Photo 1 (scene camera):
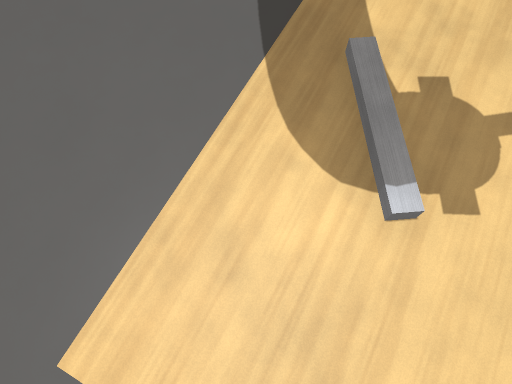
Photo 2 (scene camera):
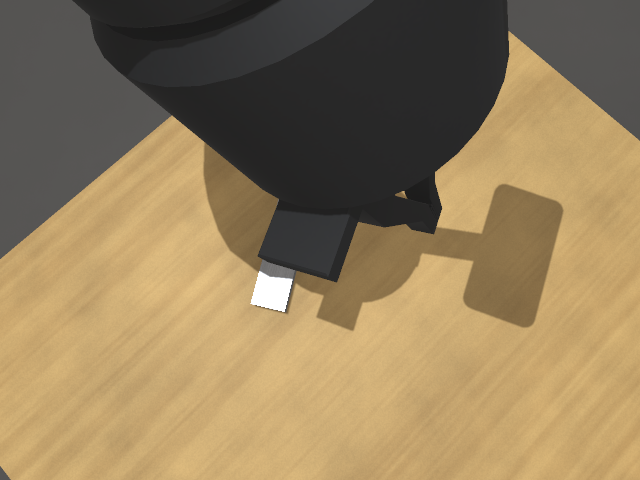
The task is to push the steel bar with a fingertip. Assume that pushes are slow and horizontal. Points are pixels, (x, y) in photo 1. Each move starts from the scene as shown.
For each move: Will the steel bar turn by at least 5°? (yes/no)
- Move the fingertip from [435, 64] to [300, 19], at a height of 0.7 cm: yes
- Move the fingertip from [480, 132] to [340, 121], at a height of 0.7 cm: yes
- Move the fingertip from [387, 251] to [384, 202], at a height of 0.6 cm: no
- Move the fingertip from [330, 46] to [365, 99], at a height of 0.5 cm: yes
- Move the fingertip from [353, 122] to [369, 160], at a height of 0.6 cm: no
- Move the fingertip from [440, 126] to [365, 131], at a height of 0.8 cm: yes
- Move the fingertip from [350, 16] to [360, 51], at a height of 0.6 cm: no
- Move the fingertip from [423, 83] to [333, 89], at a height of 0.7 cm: yes
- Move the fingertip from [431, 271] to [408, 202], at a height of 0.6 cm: no
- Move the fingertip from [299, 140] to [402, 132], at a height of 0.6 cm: yes
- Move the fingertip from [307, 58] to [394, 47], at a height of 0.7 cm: yes
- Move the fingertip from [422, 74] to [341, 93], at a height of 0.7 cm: yes
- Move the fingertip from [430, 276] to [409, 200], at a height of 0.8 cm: no
